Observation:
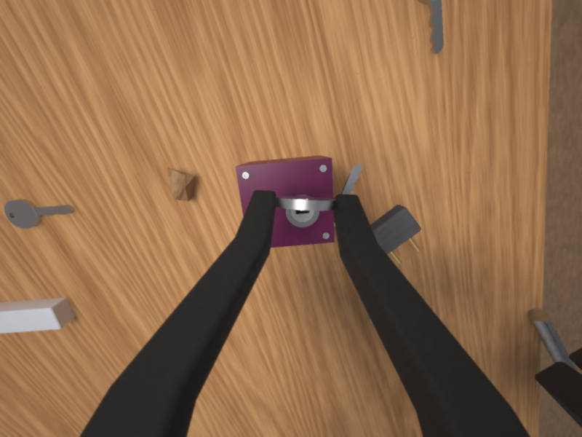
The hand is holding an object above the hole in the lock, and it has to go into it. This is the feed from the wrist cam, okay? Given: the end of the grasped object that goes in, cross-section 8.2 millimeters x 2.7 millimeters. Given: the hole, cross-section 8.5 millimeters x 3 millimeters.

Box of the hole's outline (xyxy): [295, 208, 309, 214]
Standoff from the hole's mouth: 0.4 mm
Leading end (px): [301, 197]
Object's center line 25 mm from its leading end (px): [303, 199]
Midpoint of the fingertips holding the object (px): [304, 201]
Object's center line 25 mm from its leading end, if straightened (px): [304, 207]
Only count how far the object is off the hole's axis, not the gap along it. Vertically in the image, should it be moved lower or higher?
Lower
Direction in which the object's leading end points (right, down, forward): [0.01, -0.15, 0.99]
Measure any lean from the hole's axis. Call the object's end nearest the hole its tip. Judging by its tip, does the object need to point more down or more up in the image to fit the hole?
up
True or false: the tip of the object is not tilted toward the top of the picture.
True
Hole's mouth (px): [302, 211]
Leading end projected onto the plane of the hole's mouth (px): [301, 197]
